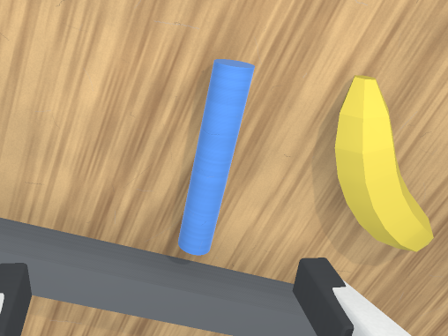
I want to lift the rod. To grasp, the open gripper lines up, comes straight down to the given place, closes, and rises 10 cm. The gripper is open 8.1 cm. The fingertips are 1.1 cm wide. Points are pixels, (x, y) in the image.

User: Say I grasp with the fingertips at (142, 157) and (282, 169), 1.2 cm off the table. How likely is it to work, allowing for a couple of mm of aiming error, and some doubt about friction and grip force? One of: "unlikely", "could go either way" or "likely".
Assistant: could go either way
